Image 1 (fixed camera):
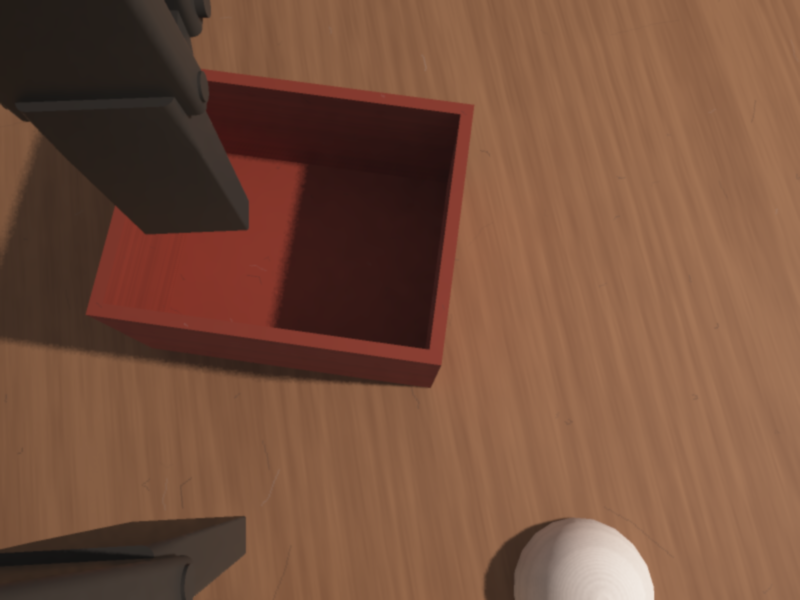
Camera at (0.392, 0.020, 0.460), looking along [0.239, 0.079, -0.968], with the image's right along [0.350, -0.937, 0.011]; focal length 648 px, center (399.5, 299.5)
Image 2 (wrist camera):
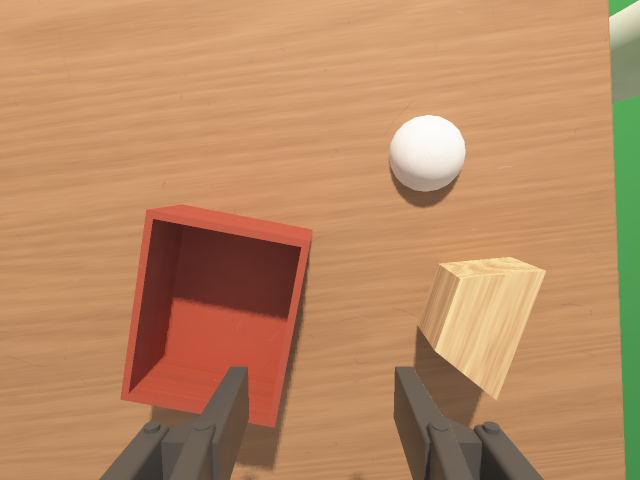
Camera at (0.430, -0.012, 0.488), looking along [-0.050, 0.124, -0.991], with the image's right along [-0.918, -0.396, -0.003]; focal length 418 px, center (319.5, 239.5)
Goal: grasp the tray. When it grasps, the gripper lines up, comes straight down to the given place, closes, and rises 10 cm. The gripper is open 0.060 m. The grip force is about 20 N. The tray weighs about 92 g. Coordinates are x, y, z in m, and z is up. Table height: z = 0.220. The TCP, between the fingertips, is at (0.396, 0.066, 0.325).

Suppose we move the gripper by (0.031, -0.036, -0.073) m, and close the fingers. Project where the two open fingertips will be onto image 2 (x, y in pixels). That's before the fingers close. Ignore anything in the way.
(243, 255) and (349, 255)

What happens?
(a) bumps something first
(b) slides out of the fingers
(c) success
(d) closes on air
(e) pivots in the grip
c

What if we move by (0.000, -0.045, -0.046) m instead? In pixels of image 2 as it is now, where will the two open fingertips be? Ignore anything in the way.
(297, 271) and (415, 271)

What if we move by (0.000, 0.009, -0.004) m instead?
(242, 407) and (383, 407)

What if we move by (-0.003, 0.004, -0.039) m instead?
(265, 363) and (383, 363)

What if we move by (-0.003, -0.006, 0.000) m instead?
(261, 383) and (407, 383)
